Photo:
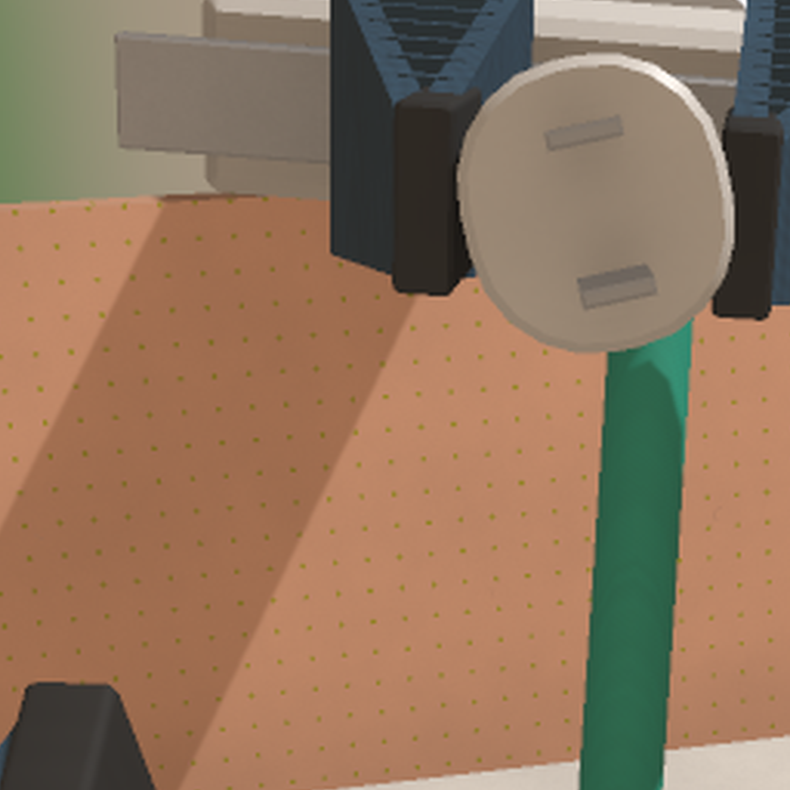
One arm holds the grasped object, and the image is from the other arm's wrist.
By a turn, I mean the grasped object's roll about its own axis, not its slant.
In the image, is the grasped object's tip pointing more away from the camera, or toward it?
toward
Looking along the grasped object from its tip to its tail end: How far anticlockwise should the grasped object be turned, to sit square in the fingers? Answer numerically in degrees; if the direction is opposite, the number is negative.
-16
